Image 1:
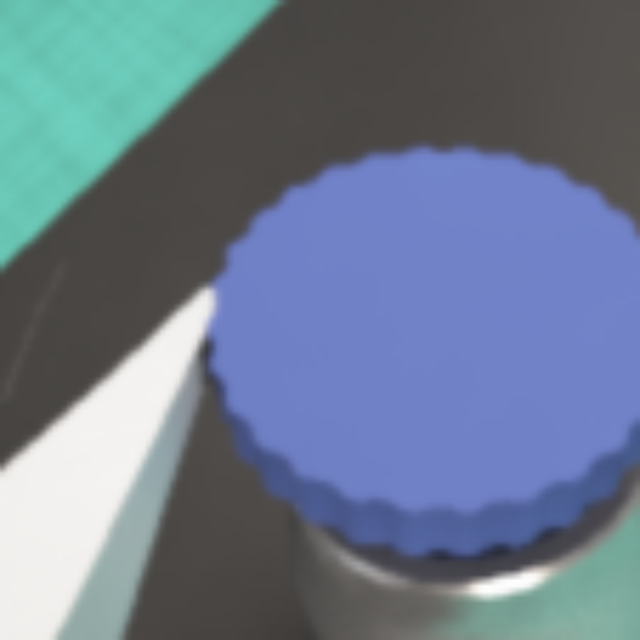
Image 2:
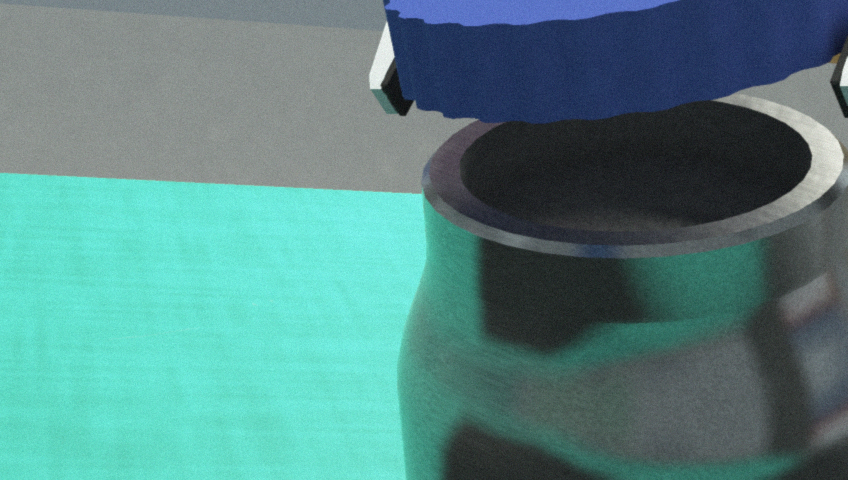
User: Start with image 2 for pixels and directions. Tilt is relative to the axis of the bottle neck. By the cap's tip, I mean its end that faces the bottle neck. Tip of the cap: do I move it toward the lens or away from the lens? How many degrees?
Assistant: Away from the lens, 4°
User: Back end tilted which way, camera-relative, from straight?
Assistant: Away from the camera.
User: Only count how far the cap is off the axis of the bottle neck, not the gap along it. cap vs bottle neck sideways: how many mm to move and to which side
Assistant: 1.2 mm, left
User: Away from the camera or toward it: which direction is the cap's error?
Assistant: Toward the camera.
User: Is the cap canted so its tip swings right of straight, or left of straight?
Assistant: Right
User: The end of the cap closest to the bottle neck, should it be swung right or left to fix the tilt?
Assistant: It should be swung left.
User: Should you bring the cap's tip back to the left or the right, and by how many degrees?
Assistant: The left, 7°
